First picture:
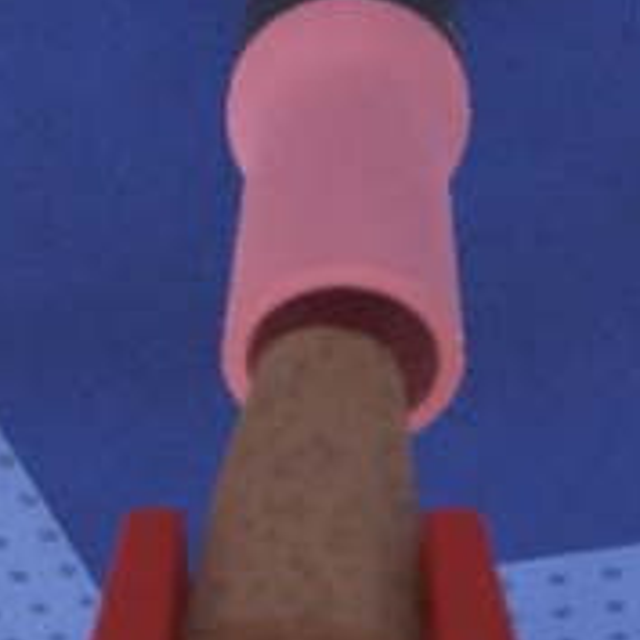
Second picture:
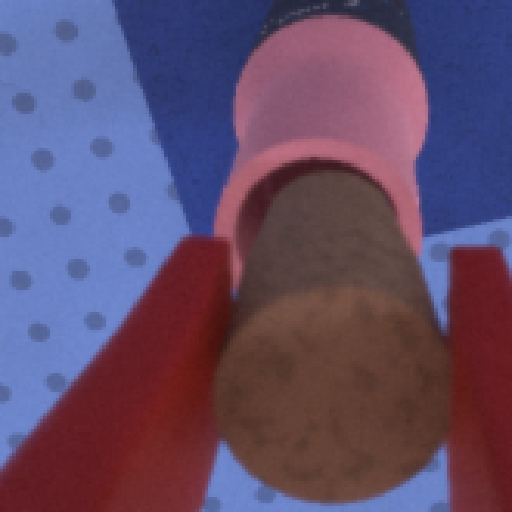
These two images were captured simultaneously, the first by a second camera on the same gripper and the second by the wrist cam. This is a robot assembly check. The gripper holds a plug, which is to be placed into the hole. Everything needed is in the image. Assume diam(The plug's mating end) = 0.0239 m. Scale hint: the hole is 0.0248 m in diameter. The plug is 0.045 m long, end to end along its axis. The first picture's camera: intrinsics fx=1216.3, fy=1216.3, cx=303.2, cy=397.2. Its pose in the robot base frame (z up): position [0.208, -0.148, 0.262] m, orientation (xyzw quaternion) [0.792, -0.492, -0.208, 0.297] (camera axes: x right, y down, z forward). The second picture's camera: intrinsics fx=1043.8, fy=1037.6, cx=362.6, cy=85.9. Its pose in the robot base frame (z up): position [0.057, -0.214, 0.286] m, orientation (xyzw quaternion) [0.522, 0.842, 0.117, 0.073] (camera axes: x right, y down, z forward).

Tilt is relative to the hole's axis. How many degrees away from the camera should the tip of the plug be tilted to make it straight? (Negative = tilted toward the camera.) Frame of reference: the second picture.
-2°
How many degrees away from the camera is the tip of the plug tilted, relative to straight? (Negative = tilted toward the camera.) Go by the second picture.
2°
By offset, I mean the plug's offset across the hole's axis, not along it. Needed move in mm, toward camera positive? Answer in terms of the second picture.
-1.8 mm
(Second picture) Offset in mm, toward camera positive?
1.8 mm
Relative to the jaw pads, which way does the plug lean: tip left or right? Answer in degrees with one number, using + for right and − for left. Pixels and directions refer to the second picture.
-5
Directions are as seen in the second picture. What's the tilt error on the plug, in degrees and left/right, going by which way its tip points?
2° left
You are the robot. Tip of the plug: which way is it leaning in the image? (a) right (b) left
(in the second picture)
b
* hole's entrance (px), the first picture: (342, 363)
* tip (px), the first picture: (328, 384)
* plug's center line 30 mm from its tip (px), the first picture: (309, 571)
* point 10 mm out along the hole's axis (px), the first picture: (341, 417)
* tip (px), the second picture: (329, 231)
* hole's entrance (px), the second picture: (318, 236)
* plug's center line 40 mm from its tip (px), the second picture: (335, 373)
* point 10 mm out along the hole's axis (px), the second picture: (315, 266)
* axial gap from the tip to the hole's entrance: 2.1 mm
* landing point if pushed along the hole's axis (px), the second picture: (330, 226)
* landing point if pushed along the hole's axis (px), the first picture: (328, 373)
